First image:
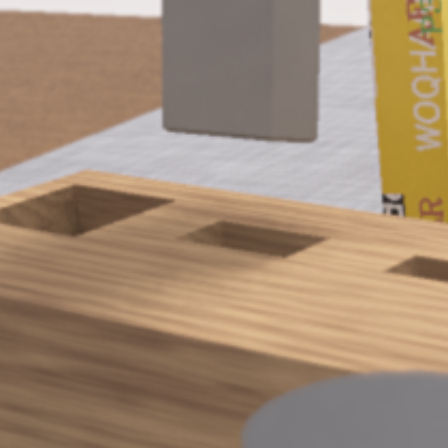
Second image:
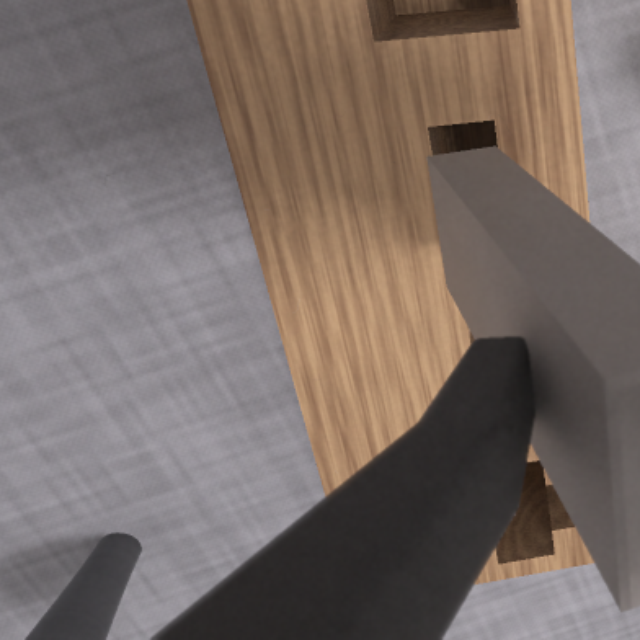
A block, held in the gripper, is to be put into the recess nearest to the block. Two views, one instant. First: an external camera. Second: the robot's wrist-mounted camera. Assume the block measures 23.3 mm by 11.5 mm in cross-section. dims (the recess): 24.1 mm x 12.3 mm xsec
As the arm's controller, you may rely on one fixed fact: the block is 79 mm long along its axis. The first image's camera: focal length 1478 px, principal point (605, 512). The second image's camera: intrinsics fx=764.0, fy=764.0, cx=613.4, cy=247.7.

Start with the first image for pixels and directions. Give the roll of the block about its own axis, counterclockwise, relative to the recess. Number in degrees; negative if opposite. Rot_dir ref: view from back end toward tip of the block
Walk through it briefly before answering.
Across its tip, its midline runs from (189, 133) to (291, 142)
Matched to the recess, that would run from (189, 133) to (292, 142)
So it's rolled about 1° clockwise
So: -1
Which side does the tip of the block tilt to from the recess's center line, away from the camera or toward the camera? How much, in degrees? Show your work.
Tip at (239, 137)
10 mm back along its center line: (240, 75)
If it were straight, that would be at (232, 76)
The difference has a component of 2.3 px away from the camera
At about 1.18 px/mm, that's 2.3 / 1.18 = 1.9 mm
Its back end leans asin(1.9 / 10) = 11° that way, so its tip points toward the camera
So: 11 degrees toward
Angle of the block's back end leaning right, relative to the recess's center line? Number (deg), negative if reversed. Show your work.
Tip at (239, 137)
10 mm back along its center line: (240, 75)
If it were straight, that would be at (232, 76)
The difference has a component of 8.1 px right
At about 6.27 px/mm, that's 8.1 / 6.27 = 1.3 mm
Its back end leans asin(1.3 / 10) = 7° that way, so its tip points left
So: 7
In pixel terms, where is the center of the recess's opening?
(251, 238)
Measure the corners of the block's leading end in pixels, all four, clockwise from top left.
(168, 132), (210, 133), (311, 143), (271, 141)
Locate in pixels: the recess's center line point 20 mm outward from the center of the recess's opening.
(237, 120)
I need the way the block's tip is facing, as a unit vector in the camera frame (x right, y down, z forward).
[-0.07, 0.96, 0.25]
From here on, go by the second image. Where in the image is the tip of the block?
(469, 216)
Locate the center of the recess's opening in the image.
(470, 184)
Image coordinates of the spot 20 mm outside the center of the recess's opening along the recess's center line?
(469, 221)
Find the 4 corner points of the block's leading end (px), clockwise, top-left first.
(431, 159), (490, 150), (505, 268), (449, 280)
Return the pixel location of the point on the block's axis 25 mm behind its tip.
(508, 265)
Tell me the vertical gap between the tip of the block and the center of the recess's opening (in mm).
17.2
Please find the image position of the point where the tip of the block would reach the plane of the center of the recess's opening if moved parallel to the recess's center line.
(470, 185)
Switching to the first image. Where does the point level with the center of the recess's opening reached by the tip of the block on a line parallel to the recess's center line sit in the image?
(251, 238)
